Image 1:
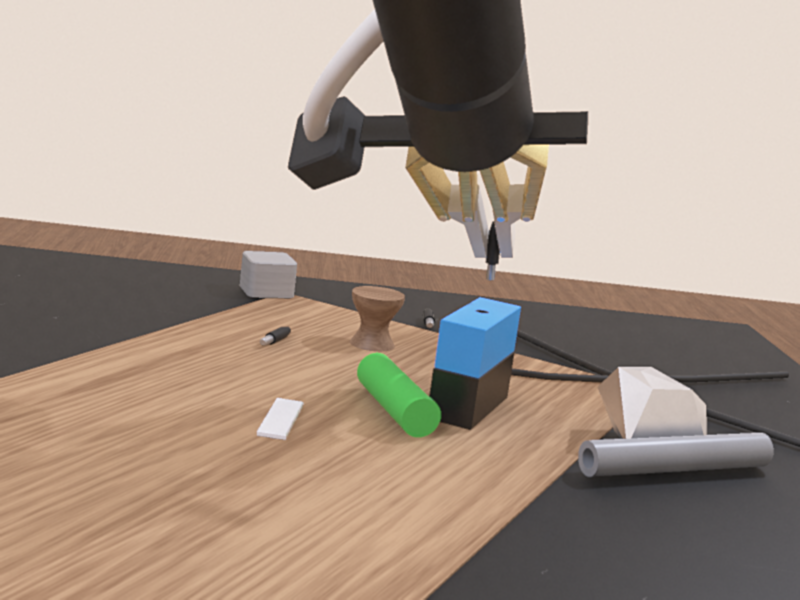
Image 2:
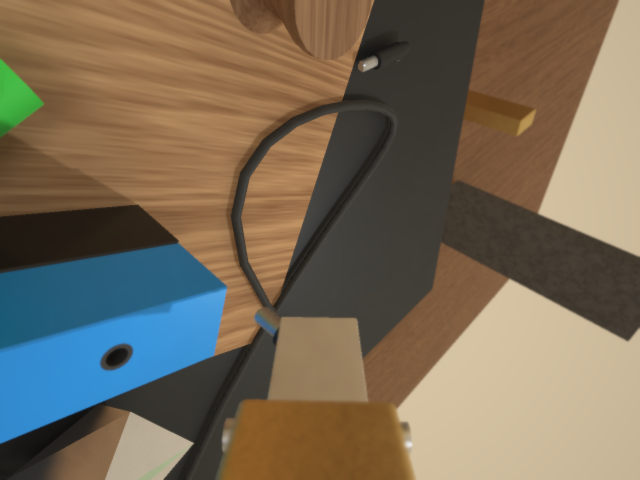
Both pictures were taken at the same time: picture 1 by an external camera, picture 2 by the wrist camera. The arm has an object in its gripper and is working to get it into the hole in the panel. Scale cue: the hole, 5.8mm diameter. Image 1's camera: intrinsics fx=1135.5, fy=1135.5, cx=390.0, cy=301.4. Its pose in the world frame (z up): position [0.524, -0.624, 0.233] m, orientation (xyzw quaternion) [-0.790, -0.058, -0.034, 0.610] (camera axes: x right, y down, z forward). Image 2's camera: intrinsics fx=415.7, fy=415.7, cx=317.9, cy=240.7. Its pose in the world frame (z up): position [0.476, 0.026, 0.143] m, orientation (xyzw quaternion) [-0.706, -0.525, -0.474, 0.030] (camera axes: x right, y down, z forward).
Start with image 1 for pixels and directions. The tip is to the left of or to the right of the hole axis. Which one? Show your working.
Tip at (489, 280), hole at (482, 311)
Gap along the axis ≈ 11.1 mm
Pushed straight in, it lands at (487, 297)
Its miss has a component of 3.0 px to the right
Scale that way ≈ 1.63 px/mm
Offset = 3.0 / 1.63 = 1.8 mm
Answer: Right

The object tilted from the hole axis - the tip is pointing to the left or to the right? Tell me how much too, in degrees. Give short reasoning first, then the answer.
Tip at (489, 280)
30 mm back along its center line: (495, 233)
If it were straight, that would be at (497, 233)
The difference has a component of 1.8 px to the left
At about 1.62 px/mm, that's 1.8 / 1.62 = 1.1 mm
Its back end leans asin(1.1 / 30) = 2° that way, so its tip points to the right
Answer: 2 degrees right

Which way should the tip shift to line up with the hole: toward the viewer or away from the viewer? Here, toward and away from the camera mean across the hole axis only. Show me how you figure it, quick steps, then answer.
Image 1: tip at (489, 280), hole at (482, 311)
Image 2: tip at (260, 313), hole at (117, 357)
Let g be the gap along the axis, d the offset away from image 1's camera, and s the offset to the right in image 1
s ≈ 1.8 mm
In image 1 it looks 20.2 mm out along the axis: 0.97 g + 0.25 d = 20.2
In image 2 it looks 37.2 mm across the axis (right is positive): 0.99 d - 0.15 s = 37.2
Solving: g = 11.1 mm, d = 37.8 mm
Answer: Toward
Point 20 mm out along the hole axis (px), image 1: (487, 279)
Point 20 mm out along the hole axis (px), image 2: (154, 409)
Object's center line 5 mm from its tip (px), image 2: (270, 322)
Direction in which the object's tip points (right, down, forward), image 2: [-0.71, -0.43, 0.57]
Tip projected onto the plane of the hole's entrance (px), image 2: (238, 293)
